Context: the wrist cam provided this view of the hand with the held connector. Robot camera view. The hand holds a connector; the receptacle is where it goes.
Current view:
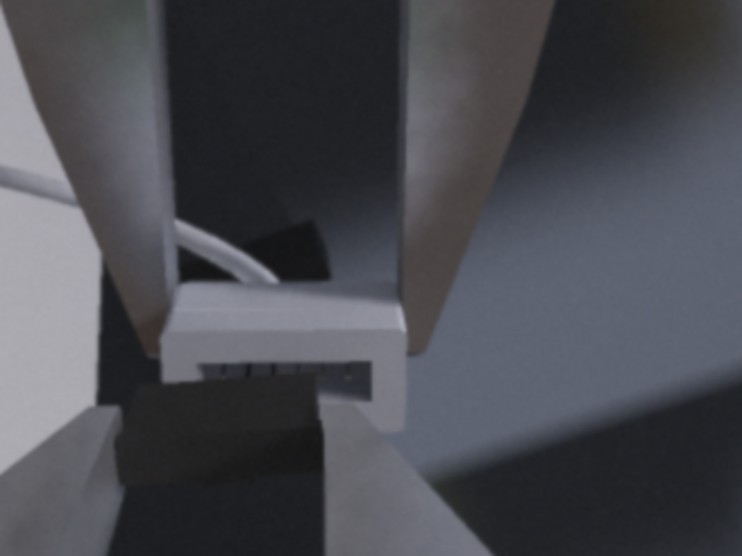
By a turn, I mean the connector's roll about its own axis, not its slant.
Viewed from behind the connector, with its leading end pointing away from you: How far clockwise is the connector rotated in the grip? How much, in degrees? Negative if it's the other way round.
-3.9
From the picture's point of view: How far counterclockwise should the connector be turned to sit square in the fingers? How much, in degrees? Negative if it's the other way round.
-3.9
